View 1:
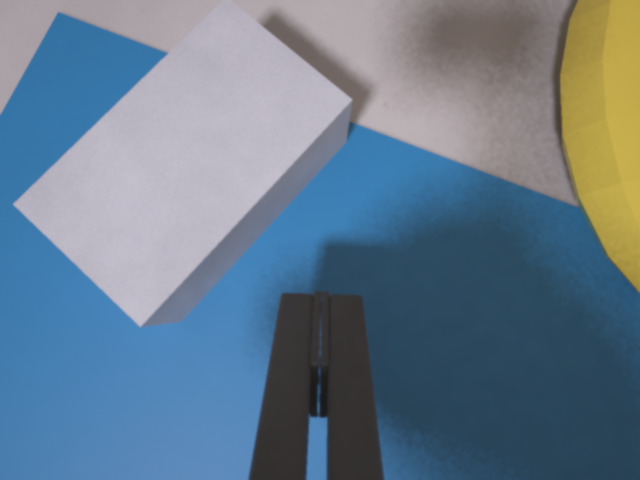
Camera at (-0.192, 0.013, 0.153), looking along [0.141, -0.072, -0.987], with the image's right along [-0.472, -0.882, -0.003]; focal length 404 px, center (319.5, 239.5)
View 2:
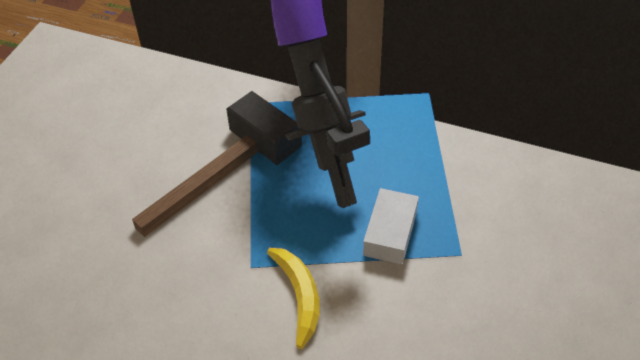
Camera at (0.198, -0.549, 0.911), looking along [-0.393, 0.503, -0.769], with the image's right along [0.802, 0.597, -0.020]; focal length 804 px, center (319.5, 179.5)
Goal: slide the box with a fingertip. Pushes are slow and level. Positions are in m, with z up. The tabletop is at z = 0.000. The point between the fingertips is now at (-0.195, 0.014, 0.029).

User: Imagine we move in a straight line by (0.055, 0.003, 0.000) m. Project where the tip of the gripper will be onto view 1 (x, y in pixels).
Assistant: (232, 166)

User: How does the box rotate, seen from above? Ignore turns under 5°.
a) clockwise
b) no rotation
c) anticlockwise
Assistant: c
